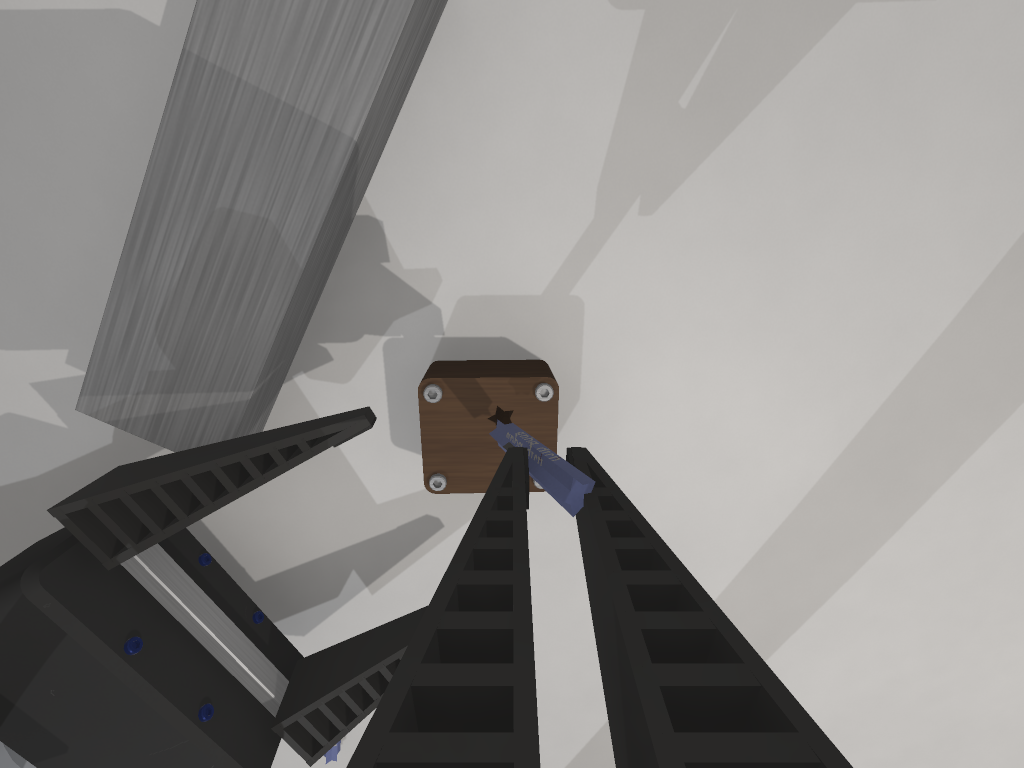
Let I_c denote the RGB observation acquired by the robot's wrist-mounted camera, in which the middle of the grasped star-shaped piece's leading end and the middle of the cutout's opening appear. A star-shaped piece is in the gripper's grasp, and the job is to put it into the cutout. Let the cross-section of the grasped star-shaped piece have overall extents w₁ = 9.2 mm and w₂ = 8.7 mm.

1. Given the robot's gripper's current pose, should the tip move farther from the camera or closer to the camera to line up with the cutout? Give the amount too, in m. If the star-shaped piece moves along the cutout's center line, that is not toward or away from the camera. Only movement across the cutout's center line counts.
0.000 m

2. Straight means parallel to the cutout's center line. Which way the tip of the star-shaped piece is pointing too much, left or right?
It points too much to the left.

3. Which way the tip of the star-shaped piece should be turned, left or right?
It should be turned to the right.

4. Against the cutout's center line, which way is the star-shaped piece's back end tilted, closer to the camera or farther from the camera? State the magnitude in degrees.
closer, 7 degrees
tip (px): [502, 432]
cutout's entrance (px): [501, 418]
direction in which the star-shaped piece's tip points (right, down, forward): [-0.31, -0.15, 0.94]
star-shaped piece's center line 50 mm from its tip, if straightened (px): [506, 517]
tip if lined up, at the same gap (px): [502, 432]
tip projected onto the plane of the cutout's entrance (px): [501, 418]
